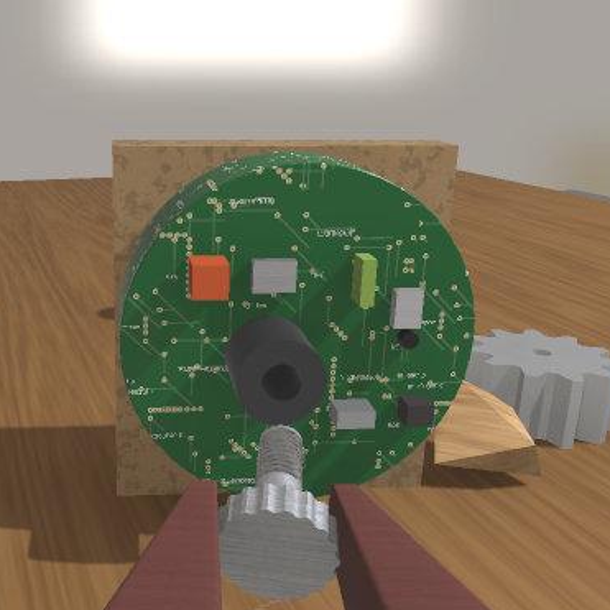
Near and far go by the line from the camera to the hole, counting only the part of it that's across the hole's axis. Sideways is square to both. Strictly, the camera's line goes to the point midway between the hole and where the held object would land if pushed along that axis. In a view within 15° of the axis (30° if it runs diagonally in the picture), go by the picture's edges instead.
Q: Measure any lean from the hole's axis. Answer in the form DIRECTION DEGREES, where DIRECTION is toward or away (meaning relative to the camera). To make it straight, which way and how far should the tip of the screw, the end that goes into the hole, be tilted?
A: away 6

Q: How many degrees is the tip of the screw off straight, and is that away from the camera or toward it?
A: 6°, toward the camera

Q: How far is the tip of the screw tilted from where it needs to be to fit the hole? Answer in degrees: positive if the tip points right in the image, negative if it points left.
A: +17°

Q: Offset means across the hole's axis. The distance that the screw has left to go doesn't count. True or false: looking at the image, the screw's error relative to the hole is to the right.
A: False
